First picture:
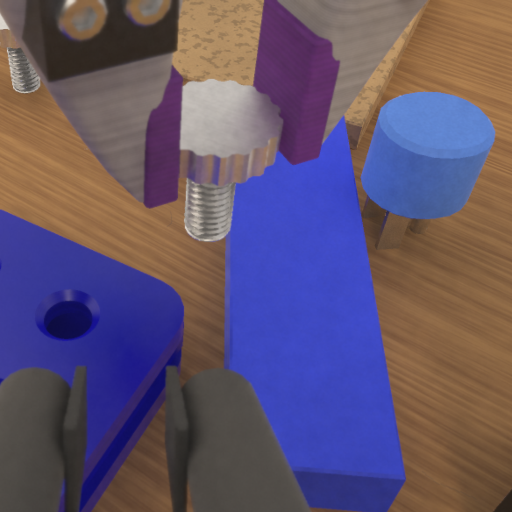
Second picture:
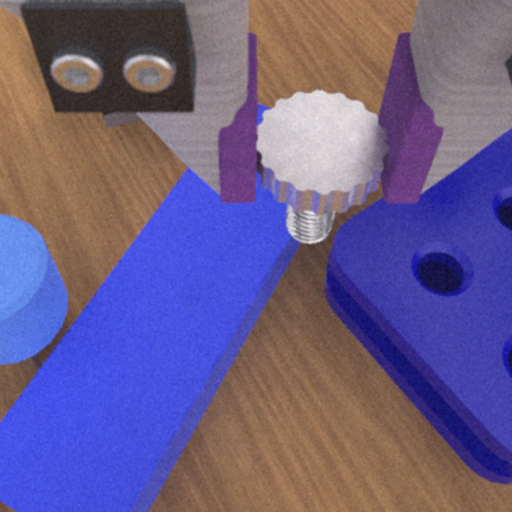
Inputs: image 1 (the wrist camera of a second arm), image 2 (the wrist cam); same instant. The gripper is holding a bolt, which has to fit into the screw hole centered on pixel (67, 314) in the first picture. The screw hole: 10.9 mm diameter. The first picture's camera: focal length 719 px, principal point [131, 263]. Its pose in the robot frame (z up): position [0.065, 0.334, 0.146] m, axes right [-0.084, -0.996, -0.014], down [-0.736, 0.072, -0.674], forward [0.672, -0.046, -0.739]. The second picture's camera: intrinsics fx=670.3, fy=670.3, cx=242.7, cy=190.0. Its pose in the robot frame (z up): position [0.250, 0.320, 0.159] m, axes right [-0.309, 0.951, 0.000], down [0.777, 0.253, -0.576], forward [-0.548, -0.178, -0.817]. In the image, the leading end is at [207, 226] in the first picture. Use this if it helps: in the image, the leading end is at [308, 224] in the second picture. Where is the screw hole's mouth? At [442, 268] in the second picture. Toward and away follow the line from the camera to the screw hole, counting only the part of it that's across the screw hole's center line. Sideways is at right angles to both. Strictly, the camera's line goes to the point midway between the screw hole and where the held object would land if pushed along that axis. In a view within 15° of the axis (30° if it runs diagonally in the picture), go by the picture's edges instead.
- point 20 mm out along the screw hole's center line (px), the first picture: [59, 252]
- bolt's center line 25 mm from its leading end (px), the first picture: [215, 131]
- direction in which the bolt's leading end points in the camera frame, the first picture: [0.01, 0.67, 0.74]
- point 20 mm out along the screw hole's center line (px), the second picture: [466, 221]
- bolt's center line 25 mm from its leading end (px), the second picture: [319, 151]
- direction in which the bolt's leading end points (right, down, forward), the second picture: [0.00, 0.58, 0.82]
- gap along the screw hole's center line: 1.59 cm
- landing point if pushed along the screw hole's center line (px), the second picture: [303, 261]
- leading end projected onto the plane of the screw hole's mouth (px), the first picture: [202, 276]
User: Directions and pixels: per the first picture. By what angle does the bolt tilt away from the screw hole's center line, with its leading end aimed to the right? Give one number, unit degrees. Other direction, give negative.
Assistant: 0
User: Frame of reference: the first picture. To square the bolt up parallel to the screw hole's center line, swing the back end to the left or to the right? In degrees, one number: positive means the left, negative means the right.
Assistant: 0
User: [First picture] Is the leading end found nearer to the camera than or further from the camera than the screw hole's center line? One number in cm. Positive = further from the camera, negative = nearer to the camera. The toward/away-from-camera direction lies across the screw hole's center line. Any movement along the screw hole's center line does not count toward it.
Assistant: 1.06
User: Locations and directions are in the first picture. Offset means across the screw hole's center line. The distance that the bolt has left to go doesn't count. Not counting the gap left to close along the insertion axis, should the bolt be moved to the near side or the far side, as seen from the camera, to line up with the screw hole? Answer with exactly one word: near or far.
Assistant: near
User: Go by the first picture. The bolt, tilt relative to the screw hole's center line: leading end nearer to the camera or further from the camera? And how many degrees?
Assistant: 0°
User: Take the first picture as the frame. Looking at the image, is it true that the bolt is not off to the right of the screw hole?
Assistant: No
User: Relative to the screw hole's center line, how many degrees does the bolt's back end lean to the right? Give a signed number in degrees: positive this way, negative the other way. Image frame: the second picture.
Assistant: 0
